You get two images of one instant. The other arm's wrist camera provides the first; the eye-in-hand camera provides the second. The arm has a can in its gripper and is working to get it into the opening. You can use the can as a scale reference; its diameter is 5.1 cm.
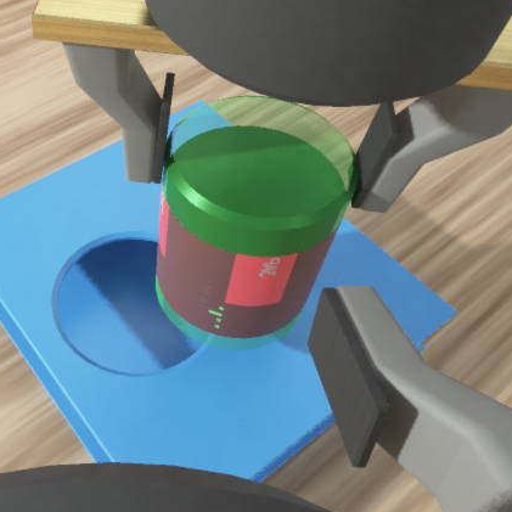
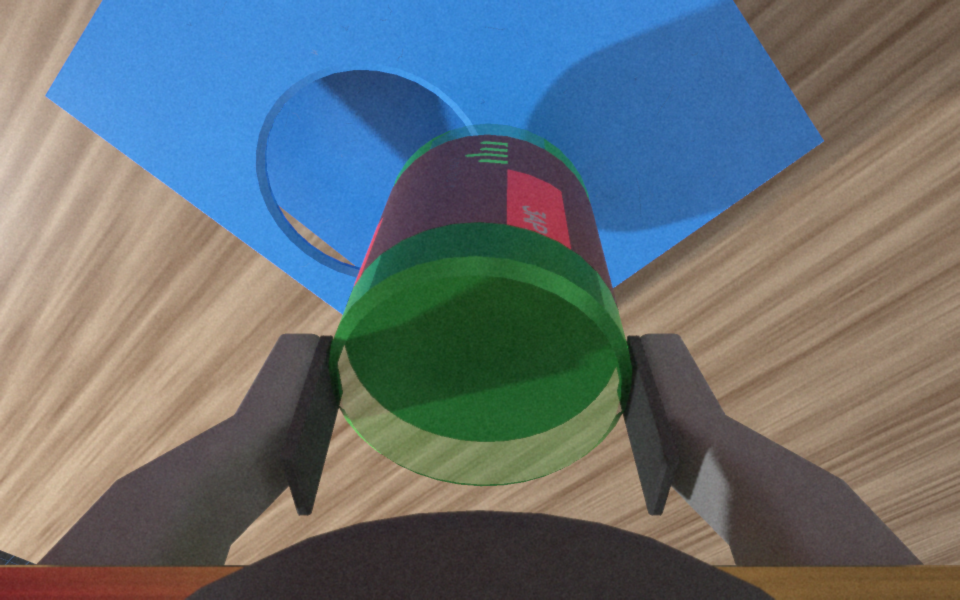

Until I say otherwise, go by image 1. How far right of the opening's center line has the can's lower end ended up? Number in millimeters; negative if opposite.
31.9
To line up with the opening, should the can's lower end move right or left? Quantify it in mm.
31.9 mm left
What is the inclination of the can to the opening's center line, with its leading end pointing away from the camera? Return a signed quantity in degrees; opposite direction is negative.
-1
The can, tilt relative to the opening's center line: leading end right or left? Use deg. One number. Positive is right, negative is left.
2
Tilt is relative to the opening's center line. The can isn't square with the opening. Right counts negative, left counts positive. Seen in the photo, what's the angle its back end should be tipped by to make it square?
-2°
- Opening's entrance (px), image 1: (136, 297)
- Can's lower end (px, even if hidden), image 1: (228, 288)
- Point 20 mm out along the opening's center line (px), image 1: (138, 267)
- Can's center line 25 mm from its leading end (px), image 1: (239, 243)
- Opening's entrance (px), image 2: (374, 184)
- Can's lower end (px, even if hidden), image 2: (489, 220)
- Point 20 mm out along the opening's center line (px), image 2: (361, 218)
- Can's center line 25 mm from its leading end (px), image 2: (486, 271)
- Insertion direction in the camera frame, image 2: [0.01, -0.58, 0.81]
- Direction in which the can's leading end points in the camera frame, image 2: [0.04, -0.56, 0.82]
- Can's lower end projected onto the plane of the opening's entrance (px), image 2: (489, 190)
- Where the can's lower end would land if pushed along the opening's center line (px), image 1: (220, 313)
